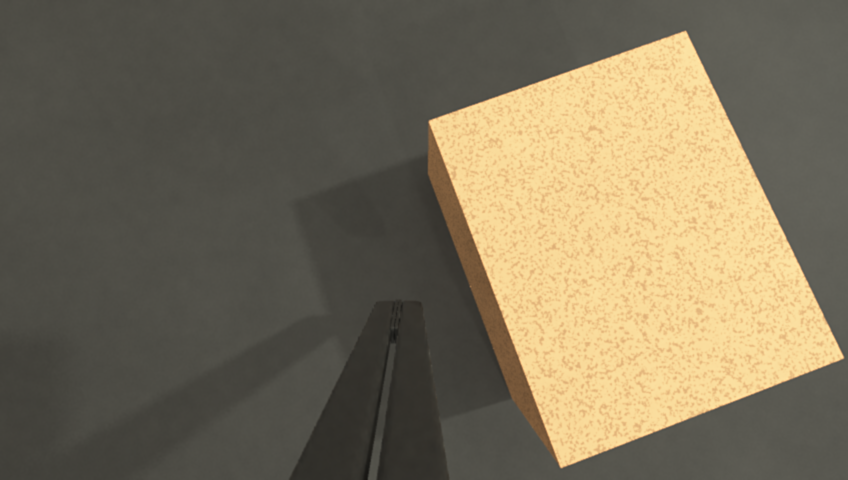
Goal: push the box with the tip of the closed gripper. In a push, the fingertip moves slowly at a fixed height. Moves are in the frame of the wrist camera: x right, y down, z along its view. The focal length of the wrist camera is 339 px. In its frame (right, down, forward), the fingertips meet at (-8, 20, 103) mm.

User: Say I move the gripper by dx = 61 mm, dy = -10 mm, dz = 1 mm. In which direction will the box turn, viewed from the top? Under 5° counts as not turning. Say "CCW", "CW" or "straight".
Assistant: CCW

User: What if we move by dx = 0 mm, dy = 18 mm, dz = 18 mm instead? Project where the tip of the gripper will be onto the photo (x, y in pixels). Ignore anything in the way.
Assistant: (402, 348)
